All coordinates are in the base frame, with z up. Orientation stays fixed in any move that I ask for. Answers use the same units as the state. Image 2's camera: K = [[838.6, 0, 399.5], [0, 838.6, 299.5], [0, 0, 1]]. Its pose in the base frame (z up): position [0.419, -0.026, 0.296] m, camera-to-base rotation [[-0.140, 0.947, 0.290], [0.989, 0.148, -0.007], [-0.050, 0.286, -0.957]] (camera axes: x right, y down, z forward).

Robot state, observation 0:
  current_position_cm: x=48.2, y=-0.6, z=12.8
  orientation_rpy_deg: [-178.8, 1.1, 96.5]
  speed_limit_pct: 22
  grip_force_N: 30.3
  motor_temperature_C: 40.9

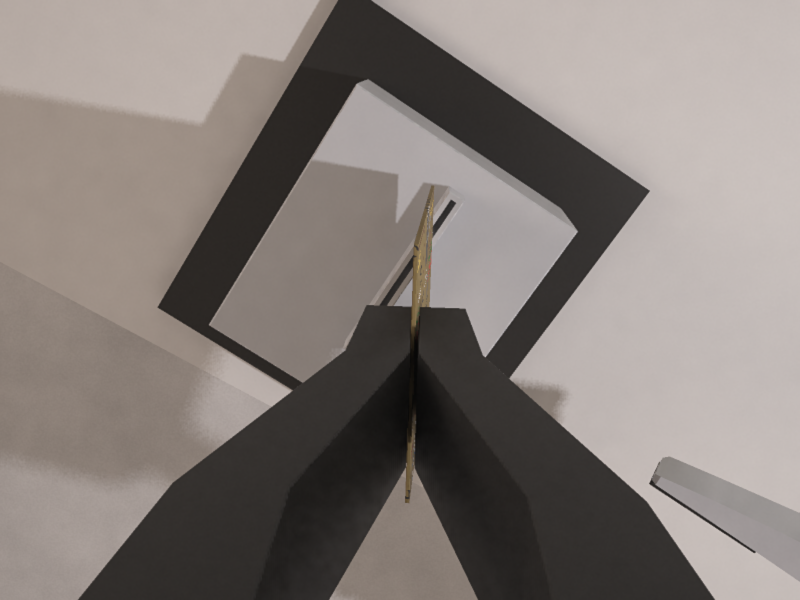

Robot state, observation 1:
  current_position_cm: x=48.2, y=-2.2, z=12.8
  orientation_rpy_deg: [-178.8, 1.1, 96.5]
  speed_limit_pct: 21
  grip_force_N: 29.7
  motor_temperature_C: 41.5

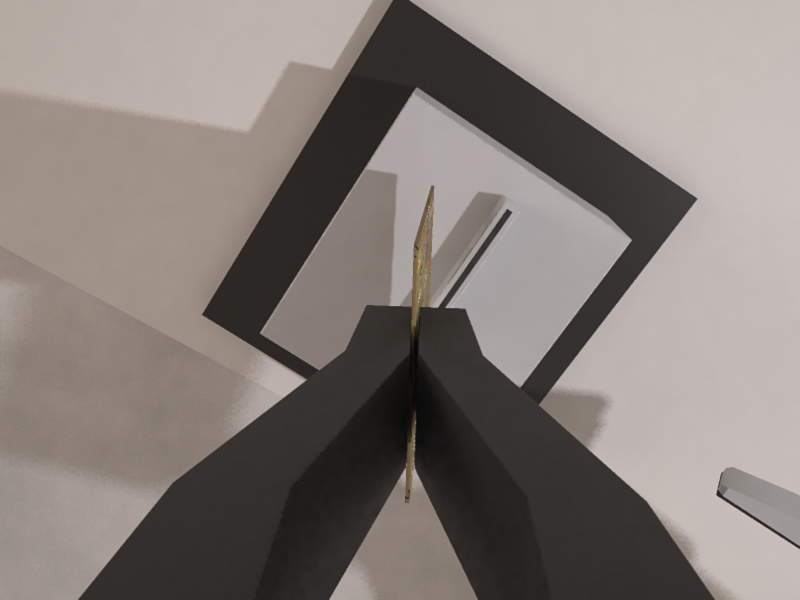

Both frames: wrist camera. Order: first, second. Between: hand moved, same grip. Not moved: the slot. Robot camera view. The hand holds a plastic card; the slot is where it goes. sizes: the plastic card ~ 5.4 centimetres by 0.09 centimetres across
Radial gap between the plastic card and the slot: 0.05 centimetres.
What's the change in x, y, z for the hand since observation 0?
x=0.0, y=-1.6, z=0.0
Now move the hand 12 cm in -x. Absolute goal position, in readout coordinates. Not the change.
x=36.2, y=-2.2, z=12.8
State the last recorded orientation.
[-178.8, 1.1, 96.5]
